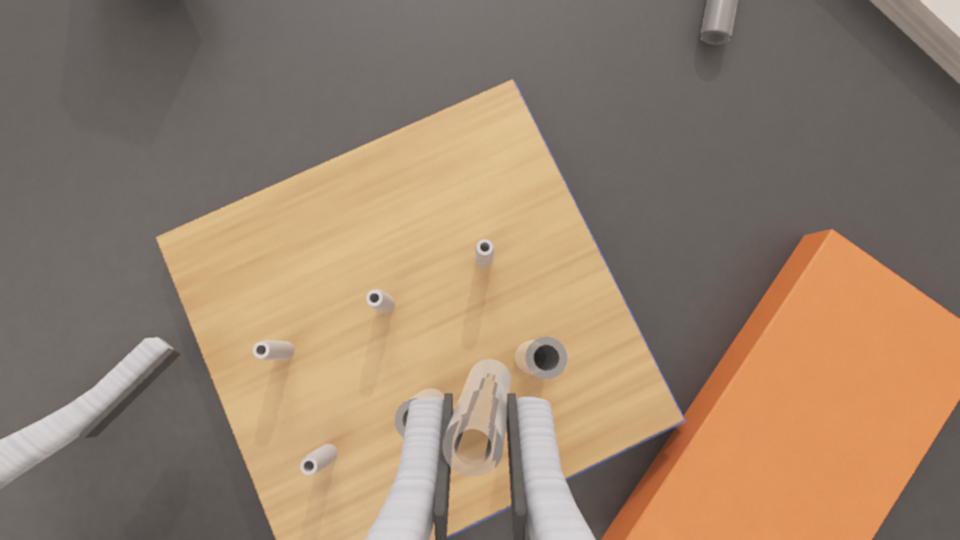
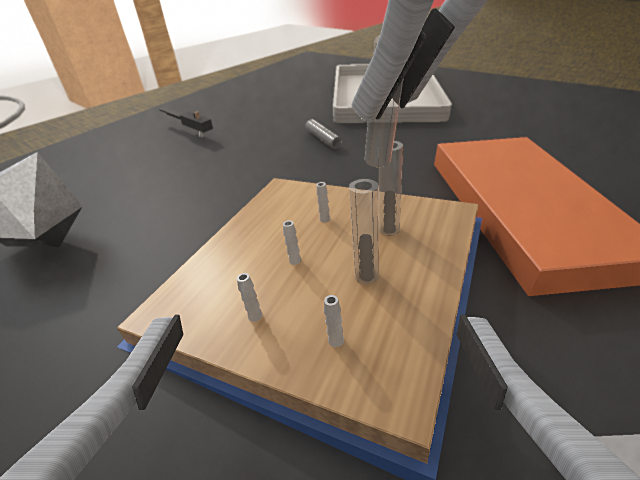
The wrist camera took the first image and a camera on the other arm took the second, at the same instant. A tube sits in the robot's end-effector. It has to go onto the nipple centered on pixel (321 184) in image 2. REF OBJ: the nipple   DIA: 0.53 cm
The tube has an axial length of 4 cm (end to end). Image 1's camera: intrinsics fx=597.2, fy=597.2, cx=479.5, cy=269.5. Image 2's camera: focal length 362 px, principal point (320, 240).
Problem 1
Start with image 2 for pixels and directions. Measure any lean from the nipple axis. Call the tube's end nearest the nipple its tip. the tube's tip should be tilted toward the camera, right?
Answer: yes
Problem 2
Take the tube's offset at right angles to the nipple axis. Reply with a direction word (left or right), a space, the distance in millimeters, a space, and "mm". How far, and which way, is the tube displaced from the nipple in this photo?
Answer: right 22.8 mm
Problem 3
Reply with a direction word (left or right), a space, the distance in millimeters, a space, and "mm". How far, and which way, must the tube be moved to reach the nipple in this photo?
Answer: left 22.8 mm
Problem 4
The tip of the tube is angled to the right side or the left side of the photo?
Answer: It is angled to the left side.
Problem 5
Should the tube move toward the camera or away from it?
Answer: away
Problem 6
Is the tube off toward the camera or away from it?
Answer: toward
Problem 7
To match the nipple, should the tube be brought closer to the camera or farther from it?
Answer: Farther
